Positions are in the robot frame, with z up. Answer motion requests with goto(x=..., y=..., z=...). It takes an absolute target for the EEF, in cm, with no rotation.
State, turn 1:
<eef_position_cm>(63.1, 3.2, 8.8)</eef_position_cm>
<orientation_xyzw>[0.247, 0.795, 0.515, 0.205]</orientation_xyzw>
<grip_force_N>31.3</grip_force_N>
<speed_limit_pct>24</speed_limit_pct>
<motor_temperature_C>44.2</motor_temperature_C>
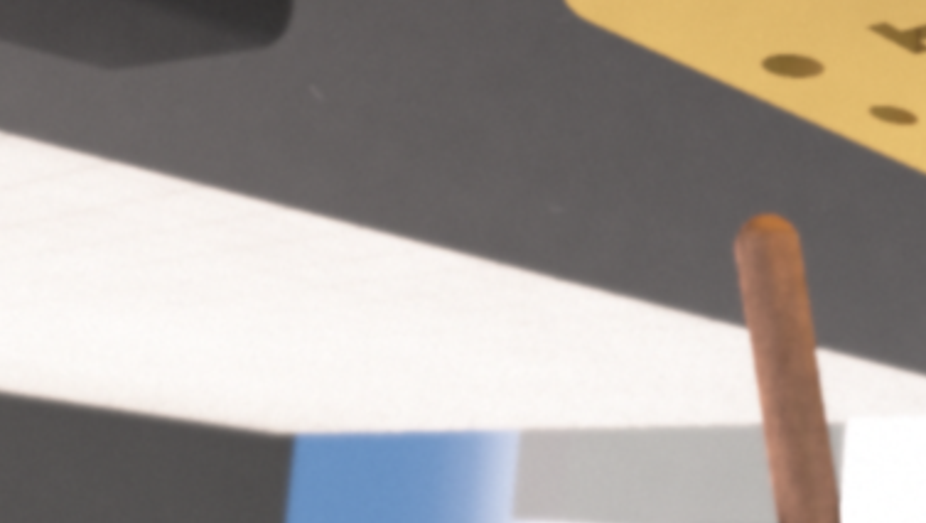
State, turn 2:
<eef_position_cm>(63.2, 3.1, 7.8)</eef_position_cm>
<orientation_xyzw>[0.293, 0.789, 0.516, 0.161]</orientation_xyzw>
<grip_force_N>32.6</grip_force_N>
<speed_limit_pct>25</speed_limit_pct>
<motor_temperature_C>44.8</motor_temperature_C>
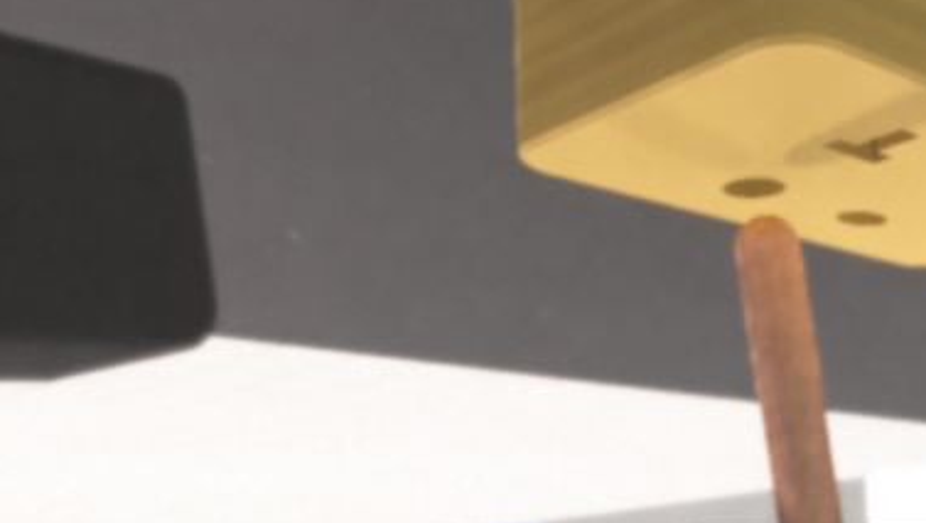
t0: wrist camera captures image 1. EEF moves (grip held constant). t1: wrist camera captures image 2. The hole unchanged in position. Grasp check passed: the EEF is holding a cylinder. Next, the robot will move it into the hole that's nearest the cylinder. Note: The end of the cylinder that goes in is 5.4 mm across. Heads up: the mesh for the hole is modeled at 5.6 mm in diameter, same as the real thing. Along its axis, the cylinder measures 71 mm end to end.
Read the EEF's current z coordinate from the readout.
7.8 cm
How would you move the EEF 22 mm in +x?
goto(x=65.4, y=3.1, z=7.8)
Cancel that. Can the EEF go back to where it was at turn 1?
goto(x=63.1, y=3.2, z=8.8)
